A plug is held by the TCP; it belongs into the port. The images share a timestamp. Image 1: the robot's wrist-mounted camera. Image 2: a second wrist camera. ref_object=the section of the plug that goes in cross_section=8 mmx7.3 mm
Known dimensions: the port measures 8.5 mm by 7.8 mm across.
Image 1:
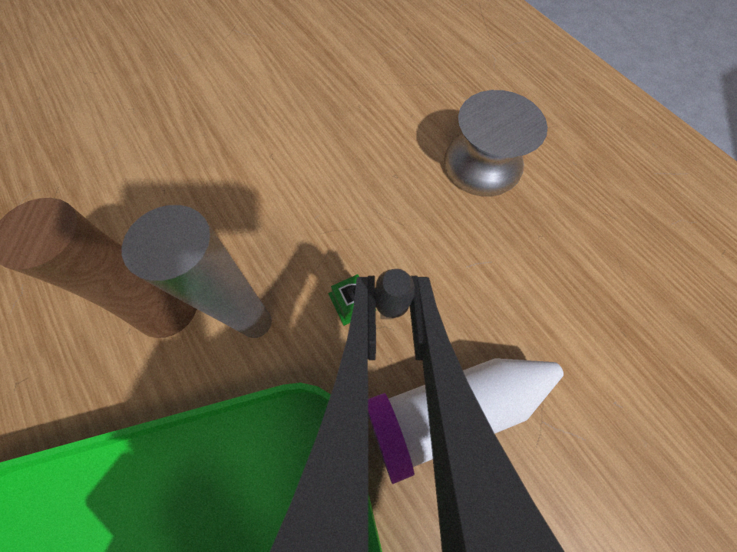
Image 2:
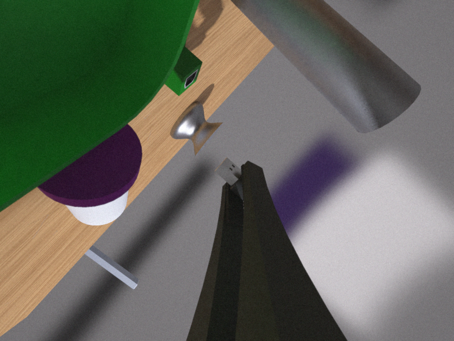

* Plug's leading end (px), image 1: (390, 308)
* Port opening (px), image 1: (351, 293)
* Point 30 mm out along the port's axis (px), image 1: (349, 269)
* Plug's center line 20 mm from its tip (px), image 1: (393, 293)
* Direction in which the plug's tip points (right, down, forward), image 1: [0.00, 0.32, 0.95]
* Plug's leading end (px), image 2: (220, 164)
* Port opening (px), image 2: (190, 79)
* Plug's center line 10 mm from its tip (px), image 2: (234, 177)
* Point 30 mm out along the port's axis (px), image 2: (232, 116)
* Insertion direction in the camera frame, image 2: [-0.76, -0.64, -0.10]
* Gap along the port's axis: 41.4 mm
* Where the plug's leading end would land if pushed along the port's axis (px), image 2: (157, 112)
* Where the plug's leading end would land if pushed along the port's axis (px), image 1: (383, 334)
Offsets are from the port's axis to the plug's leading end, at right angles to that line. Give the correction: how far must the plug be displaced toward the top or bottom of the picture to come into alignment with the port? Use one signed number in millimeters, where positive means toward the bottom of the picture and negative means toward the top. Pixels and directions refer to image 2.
-24.0 mm
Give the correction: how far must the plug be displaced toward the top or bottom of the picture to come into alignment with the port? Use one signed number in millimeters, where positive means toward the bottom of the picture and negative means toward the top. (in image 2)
-24.0 mm
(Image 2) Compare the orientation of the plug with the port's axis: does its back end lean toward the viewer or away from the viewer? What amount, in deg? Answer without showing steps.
Toward, 3 degrees
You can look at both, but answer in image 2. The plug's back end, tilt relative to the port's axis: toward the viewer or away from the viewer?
Toward
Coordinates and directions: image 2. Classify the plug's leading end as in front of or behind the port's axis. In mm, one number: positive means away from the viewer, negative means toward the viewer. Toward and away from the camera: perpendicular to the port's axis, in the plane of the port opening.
-9.8
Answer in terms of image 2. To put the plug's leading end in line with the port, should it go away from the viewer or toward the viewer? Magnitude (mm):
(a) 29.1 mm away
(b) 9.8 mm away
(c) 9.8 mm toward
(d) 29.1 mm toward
b
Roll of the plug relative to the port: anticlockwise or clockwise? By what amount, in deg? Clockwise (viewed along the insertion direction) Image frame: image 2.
Clockwise, 26 degrees
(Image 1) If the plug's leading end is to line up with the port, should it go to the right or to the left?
Left
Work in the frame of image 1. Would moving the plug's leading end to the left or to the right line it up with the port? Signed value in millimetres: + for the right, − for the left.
-16.6
